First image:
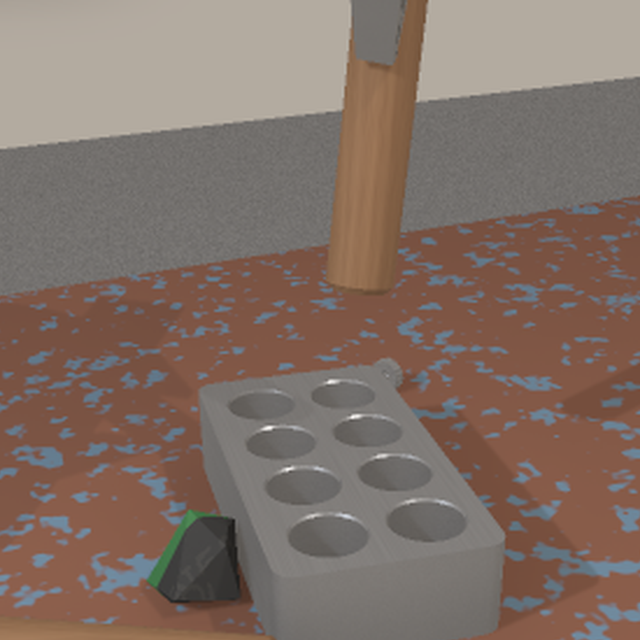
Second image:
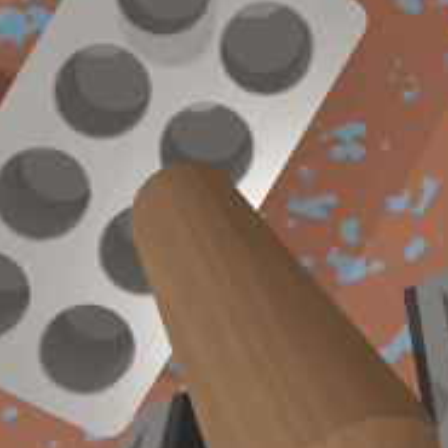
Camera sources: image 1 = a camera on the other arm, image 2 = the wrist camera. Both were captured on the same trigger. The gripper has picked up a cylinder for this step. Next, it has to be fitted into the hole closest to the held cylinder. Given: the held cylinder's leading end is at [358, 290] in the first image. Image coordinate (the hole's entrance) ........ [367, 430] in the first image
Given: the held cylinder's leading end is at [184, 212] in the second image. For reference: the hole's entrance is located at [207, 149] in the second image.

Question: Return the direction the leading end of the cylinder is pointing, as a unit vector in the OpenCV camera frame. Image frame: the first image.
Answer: [-0.10, 0.94, 0.34]
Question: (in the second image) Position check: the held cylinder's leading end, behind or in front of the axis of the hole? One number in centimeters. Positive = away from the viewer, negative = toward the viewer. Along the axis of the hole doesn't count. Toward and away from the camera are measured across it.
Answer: -0.1
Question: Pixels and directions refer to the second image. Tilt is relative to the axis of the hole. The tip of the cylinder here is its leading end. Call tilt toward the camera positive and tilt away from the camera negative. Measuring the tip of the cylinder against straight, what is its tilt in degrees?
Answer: -5°
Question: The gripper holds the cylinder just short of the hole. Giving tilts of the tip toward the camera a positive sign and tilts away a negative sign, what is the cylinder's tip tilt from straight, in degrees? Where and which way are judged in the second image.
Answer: -5°
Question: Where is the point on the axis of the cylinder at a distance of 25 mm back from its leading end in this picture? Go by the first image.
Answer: [369, 195]
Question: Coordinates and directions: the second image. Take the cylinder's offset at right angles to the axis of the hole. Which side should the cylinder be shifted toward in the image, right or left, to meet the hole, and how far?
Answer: Right, 3 mm
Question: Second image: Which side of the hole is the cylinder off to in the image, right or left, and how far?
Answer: Left, 3 mm
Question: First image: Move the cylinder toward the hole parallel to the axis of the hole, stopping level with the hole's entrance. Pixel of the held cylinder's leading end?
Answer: [358, 431]
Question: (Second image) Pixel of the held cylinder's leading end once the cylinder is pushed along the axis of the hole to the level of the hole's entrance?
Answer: [195, 143]
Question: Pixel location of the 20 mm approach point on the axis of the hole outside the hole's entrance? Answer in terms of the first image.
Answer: [368, 366]
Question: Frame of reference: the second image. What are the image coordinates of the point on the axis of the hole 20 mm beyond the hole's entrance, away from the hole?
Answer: [204, 178]
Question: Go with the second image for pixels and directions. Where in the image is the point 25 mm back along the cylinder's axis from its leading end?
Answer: [212, 261]
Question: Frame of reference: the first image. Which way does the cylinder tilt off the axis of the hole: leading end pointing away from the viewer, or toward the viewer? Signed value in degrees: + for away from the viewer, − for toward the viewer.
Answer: -11
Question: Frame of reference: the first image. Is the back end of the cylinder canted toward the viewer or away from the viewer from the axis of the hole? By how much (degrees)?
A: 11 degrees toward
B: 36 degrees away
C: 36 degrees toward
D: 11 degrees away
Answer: D
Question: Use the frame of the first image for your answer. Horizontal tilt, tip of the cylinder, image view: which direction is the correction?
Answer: Right
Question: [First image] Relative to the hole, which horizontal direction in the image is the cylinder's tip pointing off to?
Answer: Left
